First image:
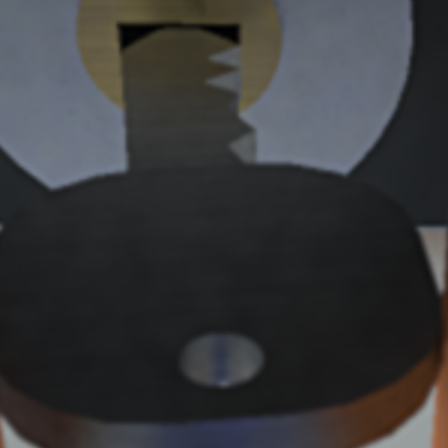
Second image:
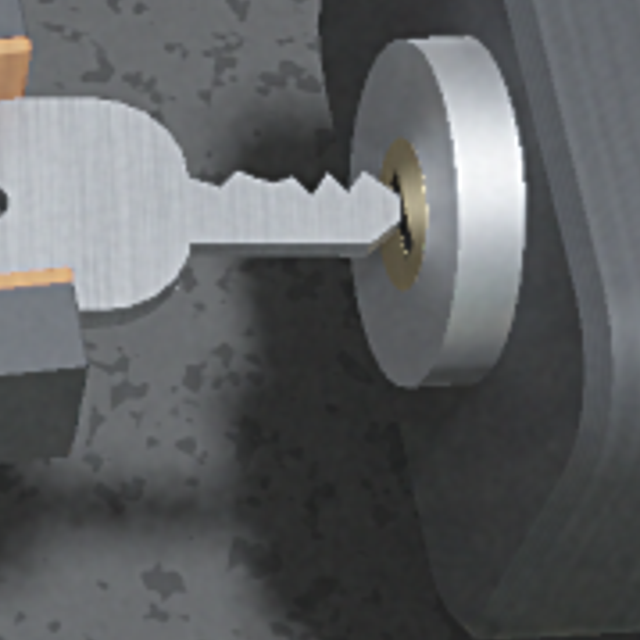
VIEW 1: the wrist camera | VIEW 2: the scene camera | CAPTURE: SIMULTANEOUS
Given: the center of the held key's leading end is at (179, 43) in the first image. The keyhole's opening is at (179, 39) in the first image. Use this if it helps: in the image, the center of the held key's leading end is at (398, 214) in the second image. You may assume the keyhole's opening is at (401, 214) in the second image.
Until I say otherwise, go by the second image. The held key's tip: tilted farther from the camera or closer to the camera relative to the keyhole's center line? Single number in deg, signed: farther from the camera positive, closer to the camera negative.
-7

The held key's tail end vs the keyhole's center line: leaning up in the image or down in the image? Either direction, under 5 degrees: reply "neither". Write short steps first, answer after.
Tip at (398, 214)
30 mm back along its center line: (65, 211)
If it were straight, that would be at (73, 231)
The difference has a component of 19.8 px up in the image
At about 11.12 px/mm, that's 19.8 / 11.12 = 1.8 mm
Its tail end leans asin(1.8 / 30) = 3° that way, so its tip points down in the image
So: neither
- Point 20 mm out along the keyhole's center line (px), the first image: (159, 215)
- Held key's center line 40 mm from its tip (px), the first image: (226, 420)
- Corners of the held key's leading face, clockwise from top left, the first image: (160, 29), (195, 27), (197, 56), (162, 58)
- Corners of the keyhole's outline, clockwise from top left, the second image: (396, 169), (414, 244), (406, 259), (389, 184)
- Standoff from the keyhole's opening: 0.4 mm
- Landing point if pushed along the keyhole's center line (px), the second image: (402, 214)
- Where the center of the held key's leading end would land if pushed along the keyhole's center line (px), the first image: (179, 40)
